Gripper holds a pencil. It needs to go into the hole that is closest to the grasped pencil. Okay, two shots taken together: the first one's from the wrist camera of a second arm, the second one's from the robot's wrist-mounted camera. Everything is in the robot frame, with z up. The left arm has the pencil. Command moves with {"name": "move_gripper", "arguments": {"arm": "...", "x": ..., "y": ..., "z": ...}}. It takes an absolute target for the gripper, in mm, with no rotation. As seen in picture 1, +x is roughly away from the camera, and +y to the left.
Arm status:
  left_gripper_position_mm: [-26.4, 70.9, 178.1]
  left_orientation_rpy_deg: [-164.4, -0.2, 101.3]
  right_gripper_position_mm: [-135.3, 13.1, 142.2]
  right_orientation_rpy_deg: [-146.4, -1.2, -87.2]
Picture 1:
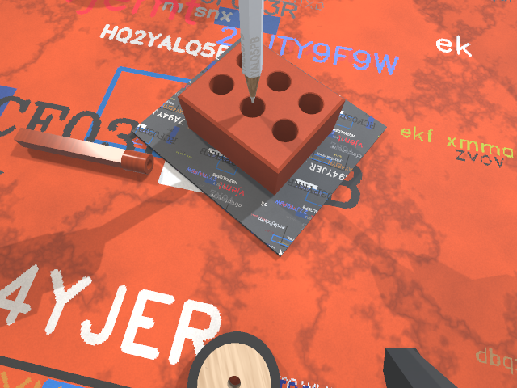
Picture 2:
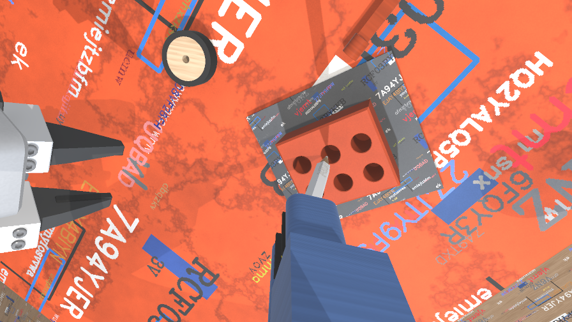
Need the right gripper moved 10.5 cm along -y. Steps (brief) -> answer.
Now at [-135.3, 13.1, 142.2]
Move by [0.0, -105.0, 0.0]
x: -135.3 + 0.0 = -135.3
y: 13.1 - 105.0 = -91.9
z: 142.2 + 0.0 = 142.2
Answer: {"name": "move_gripper", "arguments": {"arm": "right", "x": -135.3, "y": -91.9, "z": 142.2}}

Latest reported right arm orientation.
[-146.4, -1.2, -87.2]

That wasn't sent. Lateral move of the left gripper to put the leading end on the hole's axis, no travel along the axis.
{"name": "move_gripper", "arguments": {"arm": "left", "x": -24.8, "y": 71.3, "z": 178.1}}
